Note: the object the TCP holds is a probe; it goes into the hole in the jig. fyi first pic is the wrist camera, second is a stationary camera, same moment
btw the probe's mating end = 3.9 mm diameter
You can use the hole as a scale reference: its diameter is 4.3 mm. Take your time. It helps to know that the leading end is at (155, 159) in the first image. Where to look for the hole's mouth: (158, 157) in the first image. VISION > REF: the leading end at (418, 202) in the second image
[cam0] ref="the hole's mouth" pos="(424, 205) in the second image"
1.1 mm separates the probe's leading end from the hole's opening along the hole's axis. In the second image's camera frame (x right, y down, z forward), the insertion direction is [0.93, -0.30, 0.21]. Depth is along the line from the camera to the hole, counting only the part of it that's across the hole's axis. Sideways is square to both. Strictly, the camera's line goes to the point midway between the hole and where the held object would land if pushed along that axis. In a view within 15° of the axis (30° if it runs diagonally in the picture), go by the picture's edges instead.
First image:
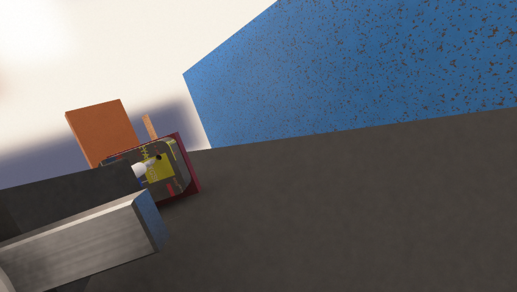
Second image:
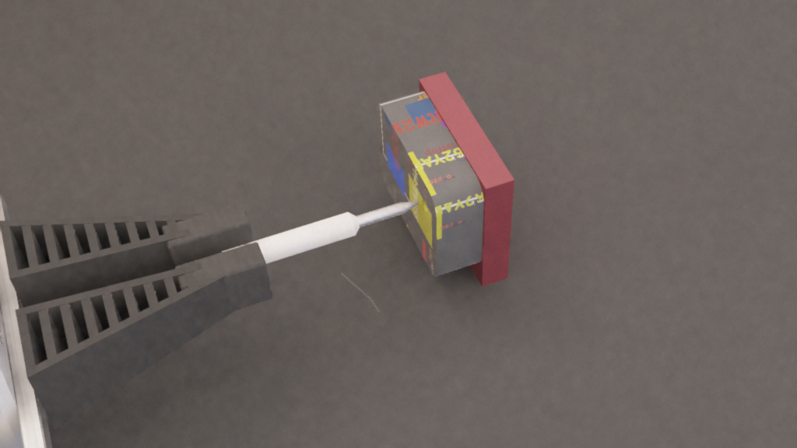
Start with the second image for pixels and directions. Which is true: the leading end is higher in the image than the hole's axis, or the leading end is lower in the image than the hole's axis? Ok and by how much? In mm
Higher, 2 mm
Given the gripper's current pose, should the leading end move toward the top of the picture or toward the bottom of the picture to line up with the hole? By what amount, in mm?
Down, 2 mm
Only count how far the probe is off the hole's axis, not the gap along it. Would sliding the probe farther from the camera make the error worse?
Yes
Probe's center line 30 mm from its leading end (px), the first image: (135, 171)
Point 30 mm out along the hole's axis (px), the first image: (139, 169)
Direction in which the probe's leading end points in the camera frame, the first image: [-0.01, -0.19, 0.98]
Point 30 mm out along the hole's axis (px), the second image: (340, 232)
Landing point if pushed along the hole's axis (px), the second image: (422, 201)
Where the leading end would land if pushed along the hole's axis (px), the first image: (155, 159)
